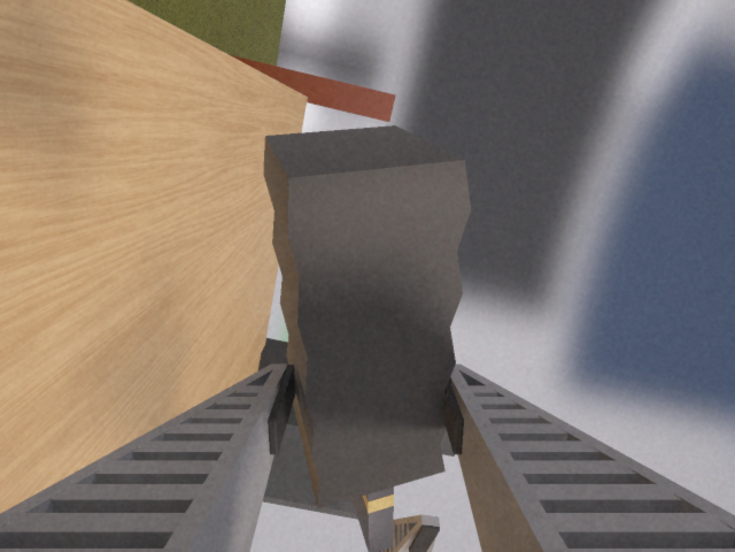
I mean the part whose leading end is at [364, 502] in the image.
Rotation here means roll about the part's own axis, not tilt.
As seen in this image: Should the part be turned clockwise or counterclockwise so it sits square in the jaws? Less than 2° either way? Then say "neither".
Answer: clockwise
